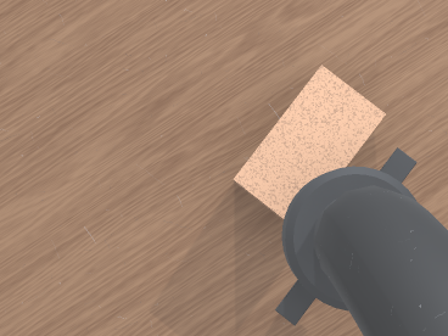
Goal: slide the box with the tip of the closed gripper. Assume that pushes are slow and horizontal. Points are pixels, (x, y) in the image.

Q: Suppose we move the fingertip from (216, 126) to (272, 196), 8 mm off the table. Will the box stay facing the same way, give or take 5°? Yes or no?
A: No
